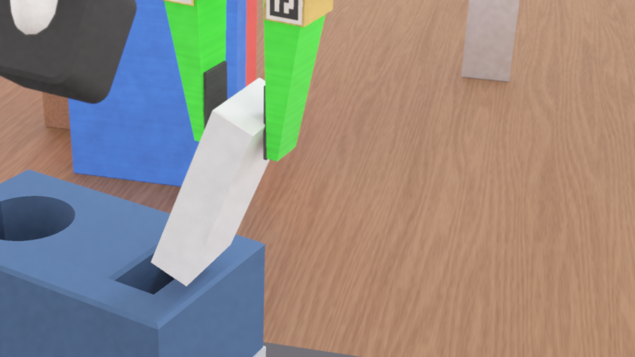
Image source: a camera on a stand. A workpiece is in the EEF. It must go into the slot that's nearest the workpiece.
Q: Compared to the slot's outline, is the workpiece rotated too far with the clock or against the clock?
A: against

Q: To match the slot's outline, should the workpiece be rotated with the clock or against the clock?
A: with

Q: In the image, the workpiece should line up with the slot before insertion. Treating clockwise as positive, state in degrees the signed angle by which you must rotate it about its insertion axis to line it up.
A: +5°

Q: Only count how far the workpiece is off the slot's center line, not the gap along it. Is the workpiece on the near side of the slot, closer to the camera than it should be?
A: Yes

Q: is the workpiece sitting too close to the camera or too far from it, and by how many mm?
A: too close to the camera, 15 mm

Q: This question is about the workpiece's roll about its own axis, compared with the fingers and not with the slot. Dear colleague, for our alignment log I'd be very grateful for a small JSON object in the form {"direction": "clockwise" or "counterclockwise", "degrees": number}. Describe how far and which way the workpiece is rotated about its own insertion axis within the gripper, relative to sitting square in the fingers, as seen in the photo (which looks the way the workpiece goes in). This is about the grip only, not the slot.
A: {"direction": "counterclockwise", "degrees": 3}

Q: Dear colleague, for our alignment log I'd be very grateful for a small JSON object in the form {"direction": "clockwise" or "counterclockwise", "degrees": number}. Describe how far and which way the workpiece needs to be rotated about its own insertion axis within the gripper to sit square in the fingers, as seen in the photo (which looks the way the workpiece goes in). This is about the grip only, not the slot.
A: {"direction": "clockwise", "degrees": 3}

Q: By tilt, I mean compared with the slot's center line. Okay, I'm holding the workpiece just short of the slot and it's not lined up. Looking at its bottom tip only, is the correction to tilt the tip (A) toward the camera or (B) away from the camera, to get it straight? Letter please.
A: A

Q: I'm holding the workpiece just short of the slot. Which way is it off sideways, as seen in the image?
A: Right.

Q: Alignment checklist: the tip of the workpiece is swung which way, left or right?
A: left

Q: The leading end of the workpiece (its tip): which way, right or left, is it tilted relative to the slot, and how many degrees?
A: Left, 18°
